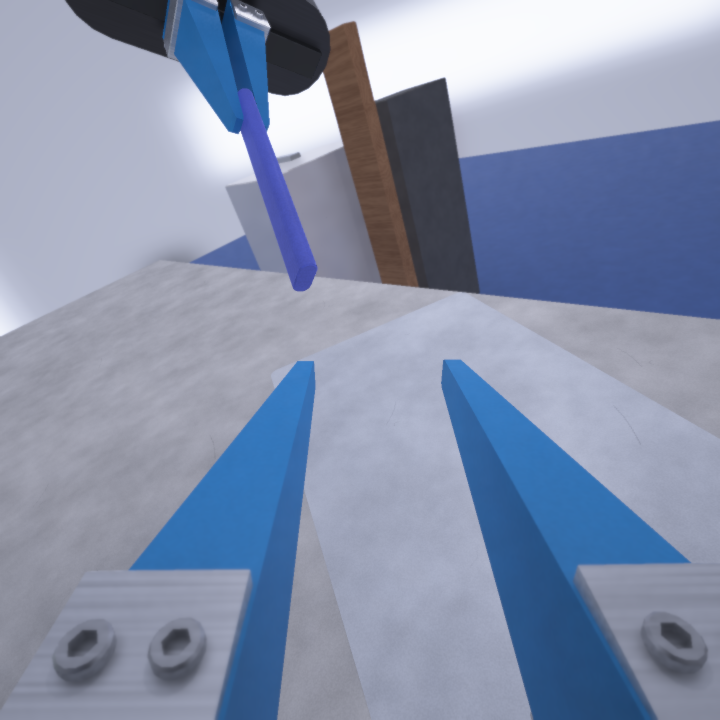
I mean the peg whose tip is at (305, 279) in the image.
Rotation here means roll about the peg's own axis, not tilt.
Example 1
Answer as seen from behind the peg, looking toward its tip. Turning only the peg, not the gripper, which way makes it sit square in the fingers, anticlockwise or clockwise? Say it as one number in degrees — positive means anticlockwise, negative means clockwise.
+8

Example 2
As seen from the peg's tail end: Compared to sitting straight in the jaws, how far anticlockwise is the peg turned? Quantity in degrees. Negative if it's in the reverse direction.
-8
